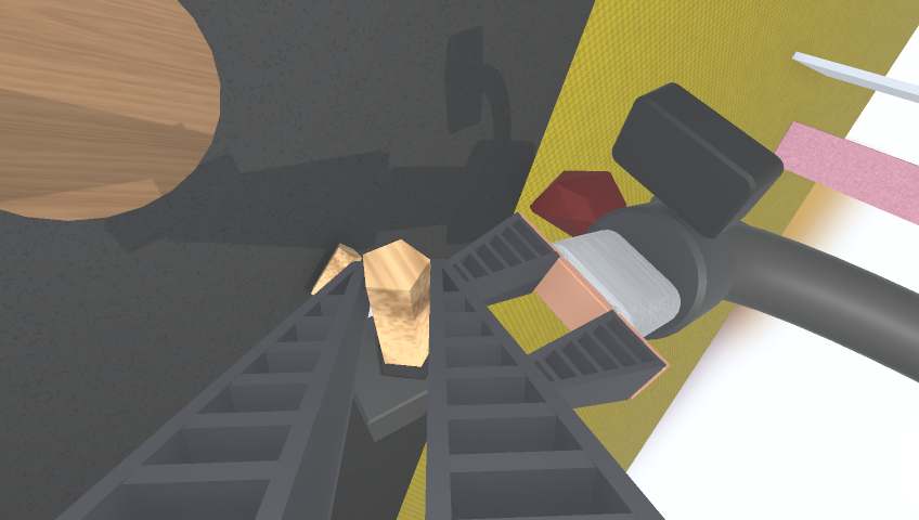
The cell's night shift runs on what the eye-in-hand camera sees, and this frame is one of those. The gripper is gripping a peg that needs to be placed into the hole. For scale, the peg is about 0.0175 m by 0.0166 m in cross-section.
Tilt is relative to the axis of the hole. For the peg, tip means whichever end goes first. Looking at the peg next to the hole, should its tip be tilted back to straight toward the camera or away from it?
Its tip should be tilted back away from the camera.
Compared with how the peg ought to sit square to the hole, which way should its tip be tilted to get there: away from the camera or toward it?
Away from the camera
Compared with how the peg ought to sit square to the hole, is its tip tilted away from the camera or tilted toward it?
Toward it
